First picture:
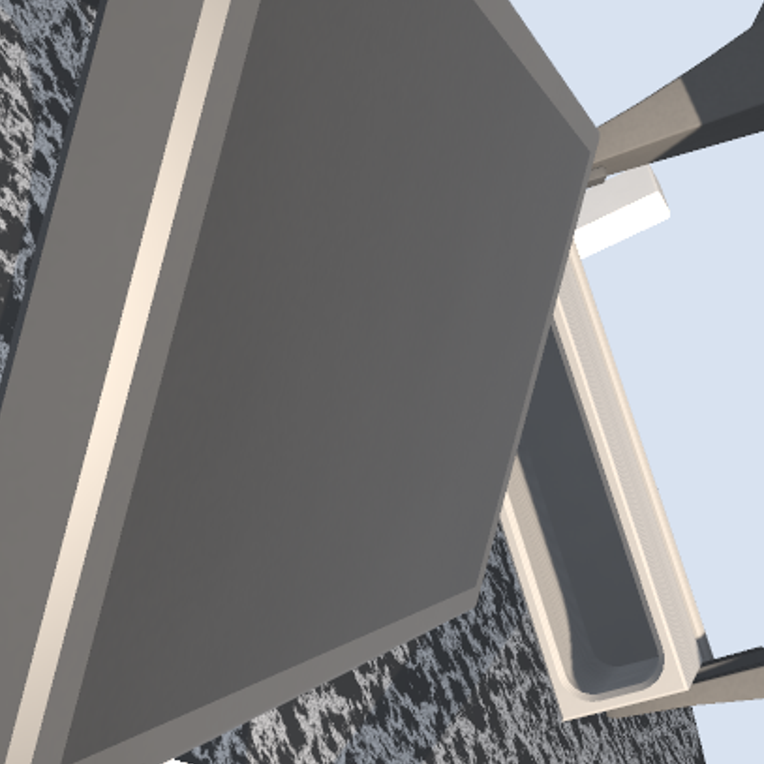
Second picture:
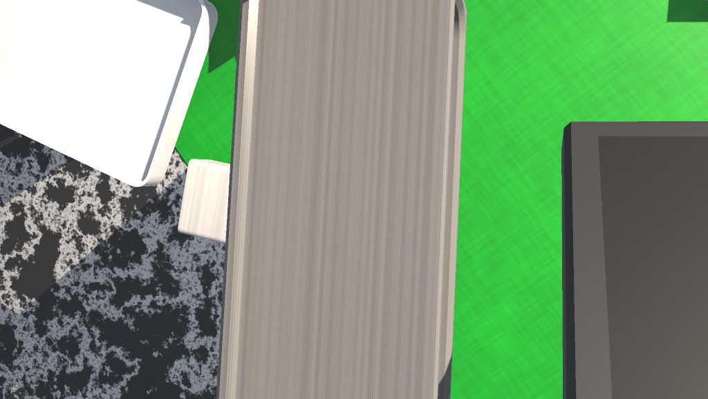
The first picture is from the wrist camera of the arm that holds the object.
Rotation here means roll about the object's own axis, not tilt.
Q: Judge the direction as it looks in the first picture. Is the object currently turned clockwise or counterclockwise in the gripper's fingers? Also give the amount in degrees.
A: Clockwise, 12°
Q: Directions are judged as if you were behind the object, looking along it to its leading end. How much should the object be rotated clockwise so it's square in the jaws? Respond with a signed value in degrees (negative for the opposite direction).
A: -12
